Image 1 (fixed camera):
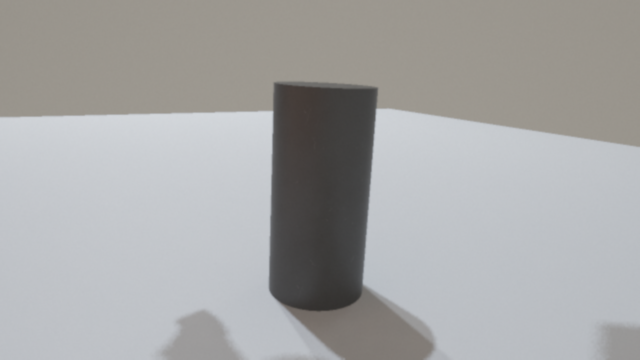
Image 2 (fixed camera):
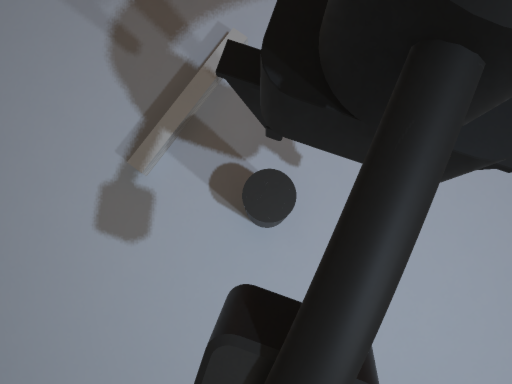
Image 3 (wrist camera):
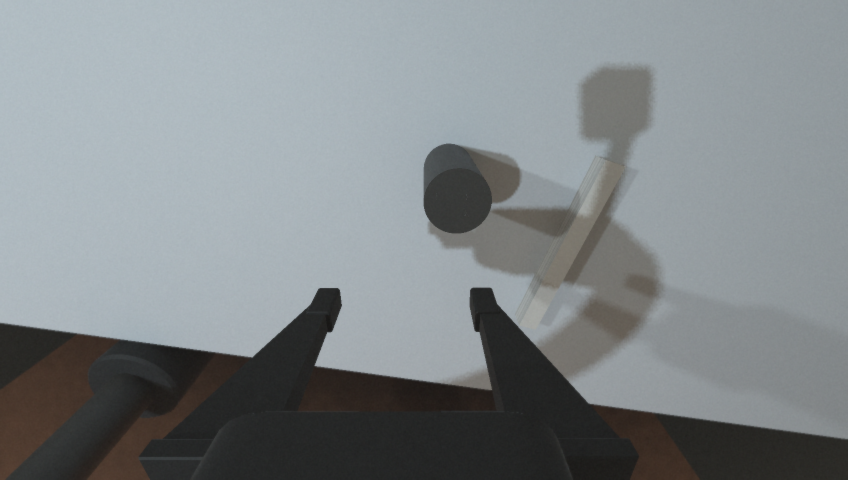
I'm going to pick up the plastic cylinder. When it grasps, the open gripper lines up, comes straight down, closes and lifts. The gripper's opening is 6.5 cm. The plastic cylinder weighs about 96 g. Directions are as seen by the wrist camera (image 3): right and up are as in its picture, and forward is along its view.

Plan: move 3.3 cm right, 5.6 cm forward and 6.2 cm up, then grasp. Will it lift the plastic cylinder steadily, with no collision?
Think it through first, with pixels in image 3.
Open fingertips: [411, 190] and [508, 190]
Their height above the table: 5.4 cm
Way in: clear.
The fingers overlap it by 3.1 cm from their tips.
Width at the pads: 3.9 cm
Once gripped, the pads press on it head-on.
Weight: about 96 g
Center of mass: [452, 182], 0.2 cm horizontally from the middle of where it's gripped
The pads can hold that.
Answer: Yes

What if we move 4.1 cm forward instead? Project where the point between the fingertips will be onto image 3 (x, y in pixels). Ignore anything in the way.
[408, 286]

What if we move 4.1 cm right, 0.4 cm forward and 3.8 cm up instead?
[484, 223]

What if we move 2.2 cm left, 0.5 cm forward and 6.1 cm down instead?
[364, 412]

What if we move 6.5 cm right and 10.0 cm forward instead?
[493, 276]
